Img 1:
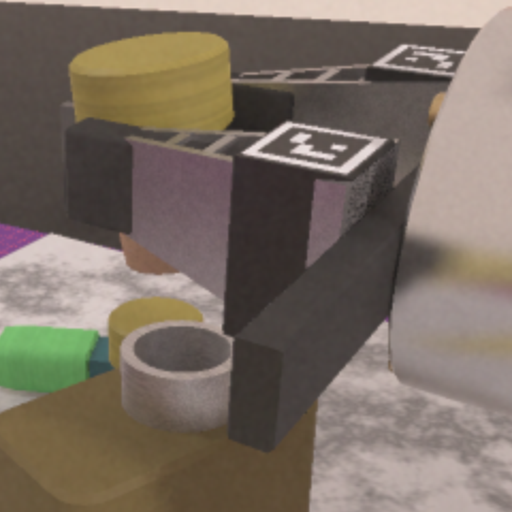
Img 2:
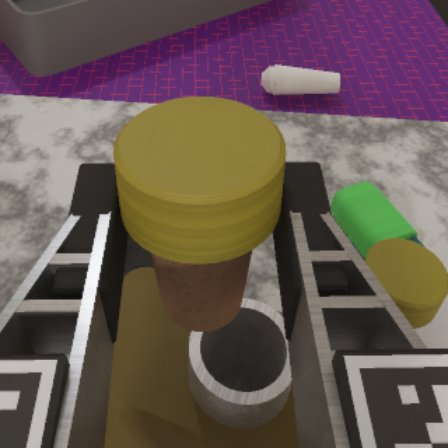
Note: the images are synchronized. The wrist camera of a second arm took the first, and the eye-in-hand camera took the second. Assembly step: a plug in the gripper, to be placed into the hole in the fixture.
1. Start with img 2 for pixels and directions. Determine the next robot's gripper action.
Swing the plug's top 3° right and 5° toward the camera, pivoting on its tip. Shift the plug 10.5 mm right and 4.3 mm away from the camera. Then guide it straight in.
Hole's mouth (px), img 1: [182, 348]
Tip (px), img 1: [168, 257]
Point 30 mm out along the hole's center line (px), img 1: [183, 219]
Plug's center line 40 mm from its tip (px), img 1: [147, 53]
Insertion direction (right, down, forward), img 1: [0.07, 0.90, 0.44]
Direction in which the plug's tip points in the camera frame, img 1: [0.16, 0.89, 0.42]
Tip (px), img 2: [202, 295]
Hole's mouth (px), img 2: [243, 347]
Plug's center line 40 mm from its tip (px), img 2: [199, 142]
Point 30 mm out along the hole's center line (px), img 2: [255, 274]
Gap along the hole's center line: 26.3 mm
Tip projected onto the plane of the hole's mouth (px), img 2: [198, 358]
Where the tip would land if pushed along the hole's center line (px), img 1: [167, 373]
